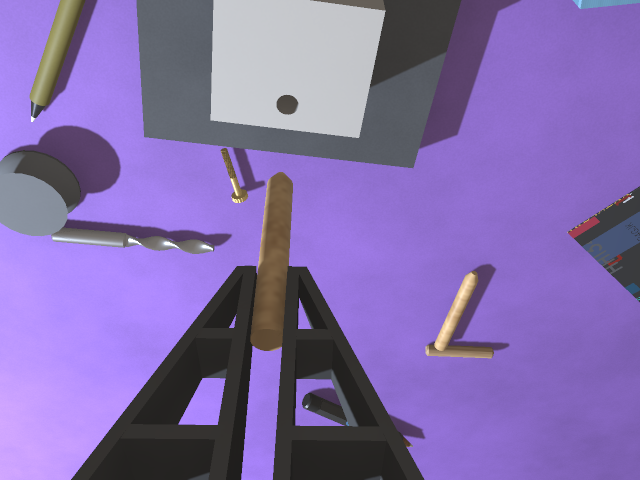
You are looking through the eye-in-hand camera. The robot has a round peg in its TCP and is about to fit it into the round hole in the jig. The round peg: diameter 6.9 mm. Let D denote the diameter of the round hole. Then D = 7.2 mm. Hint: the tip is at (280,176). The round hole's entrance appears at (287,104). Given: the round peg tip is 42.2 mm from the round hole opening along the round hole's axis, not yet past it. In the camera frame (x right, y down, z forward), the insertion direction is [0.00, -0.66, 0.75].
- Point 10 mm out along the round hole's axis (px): (286,120)
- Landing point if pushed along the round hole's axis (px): (287,100)
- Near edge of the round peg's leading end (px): (281,171)
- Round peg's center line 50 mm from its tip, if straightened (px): (269,315)
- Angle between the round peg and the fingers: 0.0 degrees
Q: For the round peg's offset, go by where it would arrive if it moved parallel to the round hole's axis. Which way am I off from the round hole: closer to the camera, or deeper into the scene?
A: Closer to the camera.
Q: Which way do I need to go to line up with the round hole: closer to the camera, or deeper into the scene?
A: Deeper into the scene.
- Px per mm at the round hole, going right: 3.1
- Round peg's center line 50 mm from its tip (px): (269,315)
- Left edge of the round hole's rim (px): (276,103)
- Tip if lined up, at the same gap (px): (281,181)
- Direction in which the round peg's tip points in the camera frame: [0.00, -0.66, 0.75]
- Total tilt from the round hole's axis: 0.0 degrees
